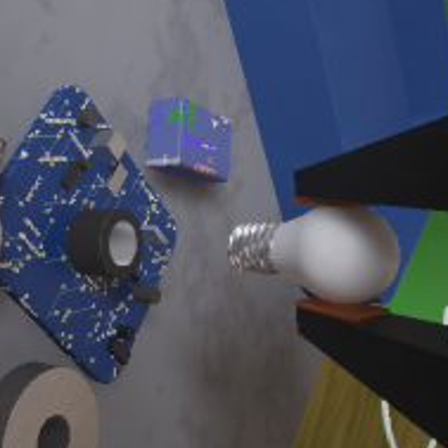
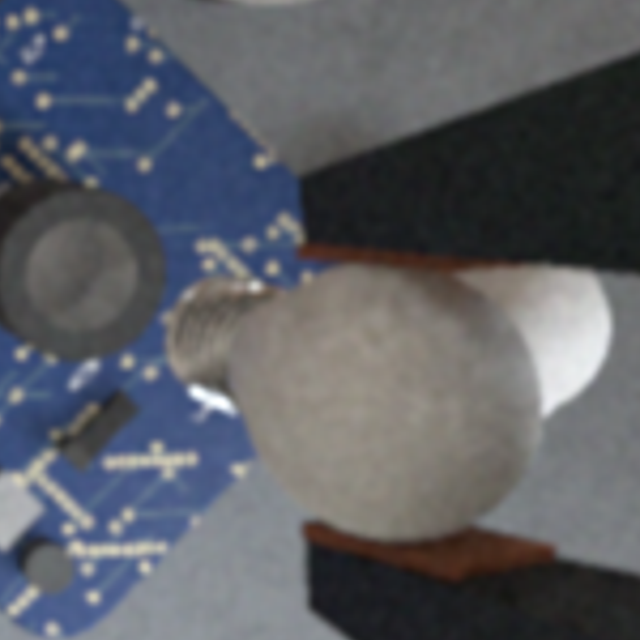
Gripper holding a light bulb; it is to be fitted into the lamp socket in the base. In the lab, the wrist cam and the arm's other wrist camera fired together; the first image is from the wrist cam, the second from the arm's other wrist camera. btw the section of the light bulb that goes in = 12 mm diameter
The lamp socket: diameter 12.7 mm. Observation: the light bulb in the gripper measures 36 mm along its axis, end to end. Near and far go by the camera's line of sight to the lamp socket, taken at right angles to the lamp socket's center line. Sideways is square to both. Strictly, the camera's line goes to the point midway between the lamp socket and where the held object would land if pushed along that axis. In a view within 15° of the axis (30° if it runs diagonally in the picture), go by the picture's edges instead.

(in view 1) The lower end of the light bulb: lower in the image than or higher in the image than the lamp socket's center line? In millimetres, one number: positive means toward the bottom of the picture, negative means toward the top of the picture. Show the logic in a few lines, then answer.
Leading end at [241, 248], lamp socket at [123, 243]
Gap along the axis ≈ 37.1 mm
Pushed straight in, it lands at [120, 243]
Its miss has a component of 0.1 px toward the bottom of the picture
Scale that way ≈ 3.56 px/mm
Offset = 0.1 / 3.56 = 0.0 mm
Final answer: 0.0

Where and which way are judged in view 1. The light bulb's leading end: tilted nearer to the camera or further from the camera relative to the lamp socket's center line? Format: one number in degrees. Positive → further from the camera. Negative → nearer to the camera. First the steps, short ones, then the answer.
Leading end at [241, 248]
30 mm back along its center line: [363, 253]
If it were straight, that would be at [371, 252]
The difference has a component of 6.2 px nearer to the camera
At about 1.63 px/mm, that's 6.2 / 1.63 = 3.8 mm
Its back end leans asin(3.8 / 30) = 7° that way, so its leading end points further from the camera
Final answer: +7

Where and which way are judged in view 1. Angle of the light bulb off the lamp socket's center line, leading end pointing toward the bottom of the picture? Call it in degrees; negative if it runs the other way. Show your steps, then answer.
Leading end at [241, 248]
30 mm back along its center line: [363, 253]
If it were straight, that would be at [371, 252]
The difference has a component of 0.4 px toward the bottom of the picture
At about 4.8 px/mm, that's 0.4 / 4.8 = 0.1 mm
Its back end leans asin(0.1 / 30) = 0° that way
Final answer: 0

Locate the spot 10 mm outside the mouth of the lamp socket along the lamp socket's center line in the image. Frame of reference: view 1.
[152, 244]

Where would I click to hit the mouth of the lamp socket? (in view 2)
[81, 275]

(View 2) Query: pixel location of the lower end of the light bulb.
[220, 335]

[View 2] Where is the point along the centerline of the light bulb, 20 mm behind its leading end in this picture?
[347, 382]

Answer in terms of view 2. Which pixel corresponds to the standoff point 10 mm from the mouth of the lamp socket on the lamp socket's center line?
[111, 289]

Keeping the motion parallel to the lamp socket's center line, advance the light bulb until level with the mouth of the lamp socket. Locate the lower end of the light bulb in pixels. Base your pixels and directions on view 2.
[91, 276]

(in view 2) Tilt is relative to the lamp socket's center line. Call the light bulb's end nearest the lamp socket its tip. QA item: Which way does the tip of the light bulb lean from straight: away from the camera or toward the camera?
The tip leans 7° toward the camera.

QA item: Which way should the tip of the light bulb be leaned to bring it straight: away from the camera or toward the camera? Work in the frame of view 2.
The tip should be leaned 7° away from the camera.
